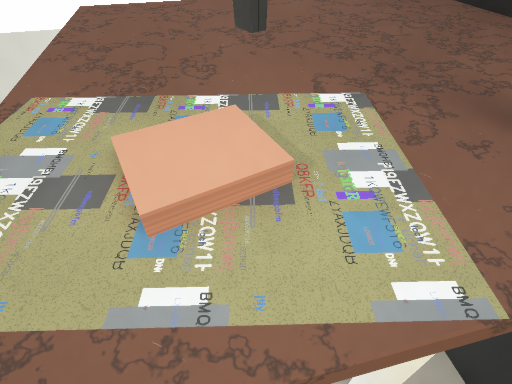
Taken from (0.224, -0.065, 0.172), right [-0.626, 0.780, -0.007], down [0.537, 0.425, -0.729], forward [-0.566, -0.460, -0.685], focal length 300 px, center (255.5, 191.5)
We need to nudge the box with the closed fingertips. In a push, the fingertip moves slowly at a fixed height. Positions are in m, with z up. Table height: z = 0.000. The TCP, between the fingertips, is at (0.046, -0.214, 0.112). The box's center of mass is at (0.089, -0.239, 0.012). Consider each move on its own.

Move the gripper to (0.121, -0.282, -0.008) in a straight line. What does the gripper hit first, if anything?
The box

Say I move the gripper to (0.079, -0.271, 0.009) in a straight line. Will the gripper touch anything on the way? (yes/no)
yes

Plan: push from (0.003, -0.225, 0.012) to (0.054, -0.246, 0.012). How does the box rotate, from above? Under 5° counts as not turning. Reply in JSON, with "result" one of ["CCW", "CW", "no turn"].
{"result": "CCW"}

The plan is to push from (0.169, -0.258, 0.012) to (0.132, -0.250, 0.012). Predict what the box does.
It slides along with almost no turn.

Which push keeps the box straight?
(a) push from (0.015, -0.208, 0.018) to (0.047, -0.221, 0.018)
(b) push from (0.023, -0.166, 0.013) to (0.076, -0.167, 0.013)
(a)
